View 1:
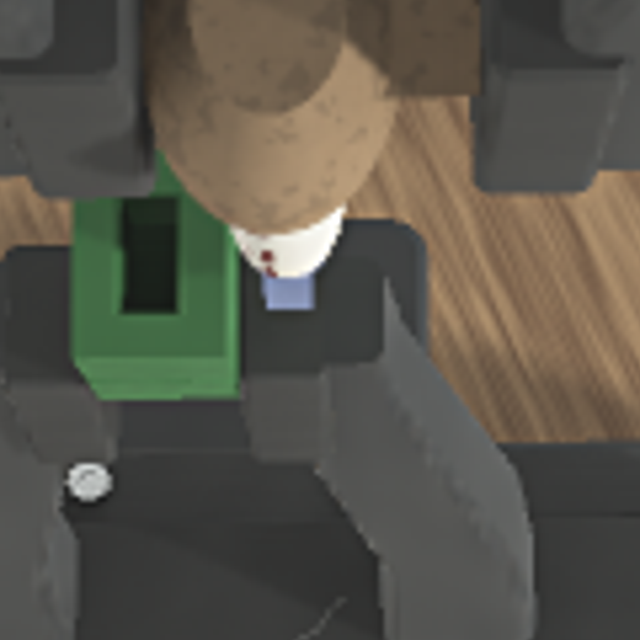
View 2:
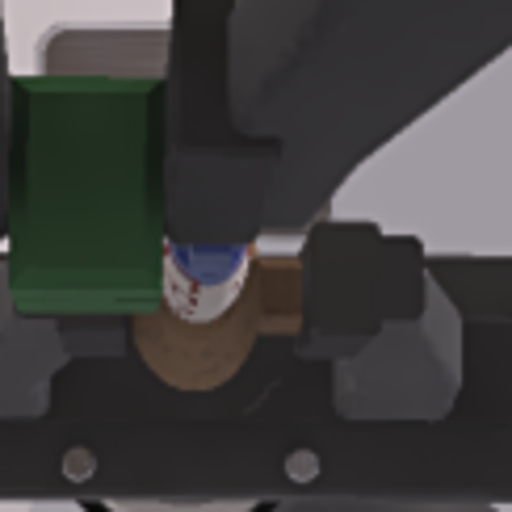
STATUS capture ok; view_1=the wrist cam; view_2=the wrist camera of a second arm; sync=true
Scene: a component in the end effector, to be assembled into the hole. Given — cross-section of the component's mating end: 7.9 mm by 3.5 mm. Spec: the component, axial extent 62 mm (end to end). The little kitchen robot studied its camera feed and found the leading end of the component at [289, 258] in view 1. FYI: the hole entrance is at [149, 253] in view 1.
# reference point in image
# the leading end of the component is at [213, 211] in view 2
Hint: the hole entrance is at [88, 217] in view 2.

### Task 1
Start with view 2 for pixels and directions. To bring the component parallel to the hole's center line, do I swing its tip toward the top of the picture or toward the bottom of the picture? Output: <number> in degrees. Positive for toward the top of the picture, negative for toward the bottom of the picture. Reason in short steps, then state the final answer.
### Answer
Tip at [213, 211]
50 mm back along its center line: [196, 286]
If it were straight, that would be at [190, 267]
The difference has a component of 18.7 px toward the bottom of the picture
At about 9.25 px/mm, that's 18.7 / 9.25 = 2.0 mm
Its rear end leans asin(2.0 / 50) = 2° that way, so its tip points toward the top of the picture
Final answer: -2
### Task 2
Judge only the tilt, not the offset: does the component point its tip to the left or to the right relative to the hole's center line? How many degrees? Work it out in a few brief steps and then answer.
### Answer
Tip at [213, 211]
50 mm back along its center line: [196, 286]
If it were straight, that would be at [190, 267]
The difference has a component of 5.4 px to the right
At about 9.28 px/mm, that's 5.4 / 9.28 = 0.6 mm
Its rear end leans asin(0.6 / 50) = 1° that way, so its tip points to the left
Final answer: 1° left
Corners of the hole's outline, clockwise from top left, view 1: [120, 196], [178, 195], [178, 309], [120, 310]
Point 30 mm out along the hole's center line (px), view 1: [113, 167]
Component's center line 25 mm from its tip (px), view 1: [282, 175]
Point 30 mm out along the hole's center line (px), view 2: [90, 254]
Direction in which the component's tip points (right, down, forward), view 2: [0.03, -0.14, -0.99]
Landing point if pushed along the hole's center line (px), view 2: [214, 209]
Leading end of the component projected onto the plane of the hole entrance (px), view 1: [290, 261]
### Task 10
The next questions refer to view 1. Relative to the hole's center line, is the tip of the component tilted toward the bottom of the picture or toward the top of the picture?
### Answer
Down
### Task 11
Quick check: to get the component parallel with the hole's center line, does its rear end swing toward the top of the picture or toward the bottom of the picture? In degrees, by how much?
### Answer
2° down
